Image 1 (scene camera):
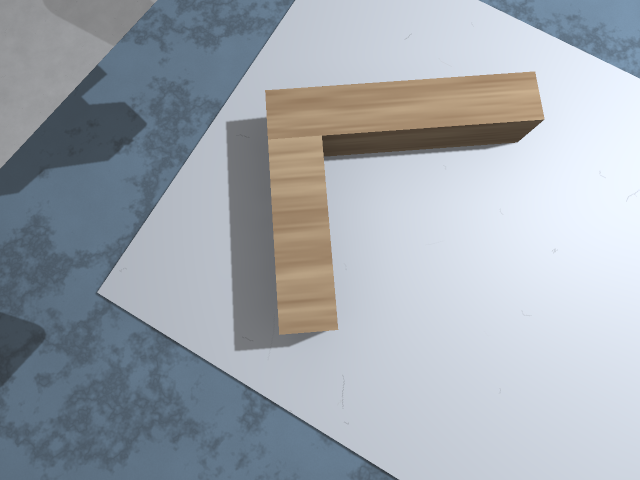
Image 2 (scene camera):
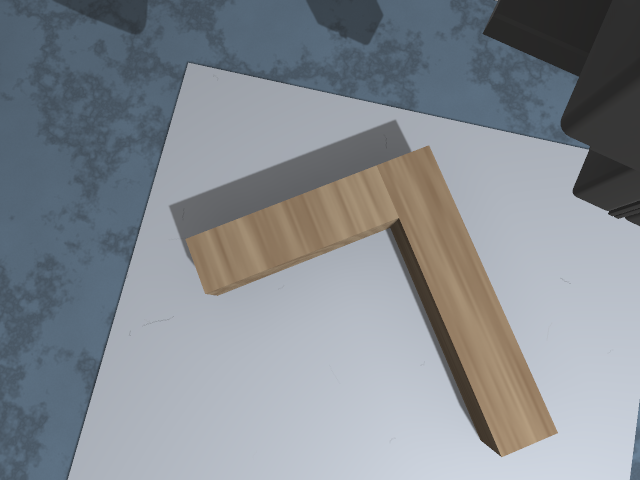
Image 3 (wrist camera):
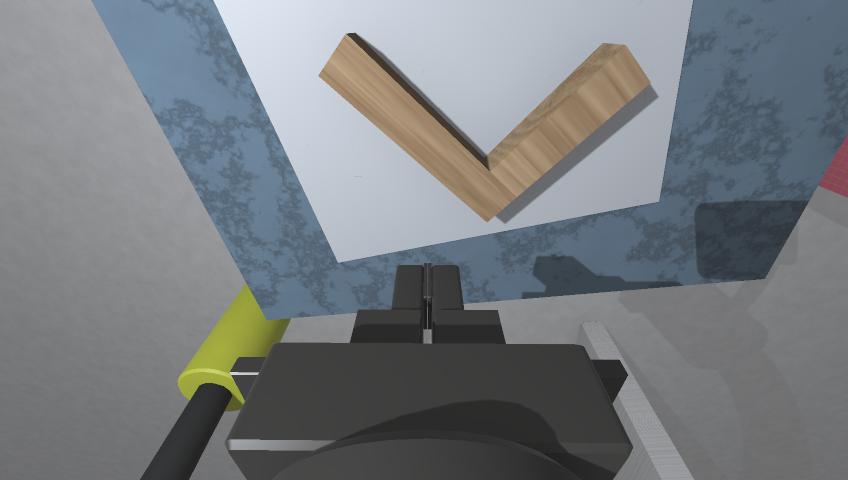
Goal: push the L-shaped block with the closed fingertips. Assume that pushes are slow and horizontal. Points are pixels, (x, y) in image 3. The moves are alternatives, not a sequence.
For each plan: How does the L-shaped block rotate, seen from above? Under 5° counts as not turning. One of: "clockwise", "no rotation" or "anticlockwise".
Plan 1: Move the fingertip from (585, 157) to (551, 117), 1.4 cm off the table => anticlockwise
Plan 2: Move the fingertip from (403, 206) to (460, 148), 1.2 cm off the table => no rotation
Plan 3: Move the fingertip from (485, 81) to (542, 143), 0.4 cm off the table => clockwise
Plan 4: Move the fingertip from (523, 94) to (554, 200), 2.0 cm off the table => clockwise
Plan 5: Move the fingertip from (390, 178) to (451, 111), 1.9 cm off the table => clockwise
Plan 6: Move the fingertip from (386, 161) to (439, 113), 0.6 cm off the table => clockwise
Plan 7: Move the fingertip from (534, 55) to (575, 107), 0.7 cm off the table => clockwise
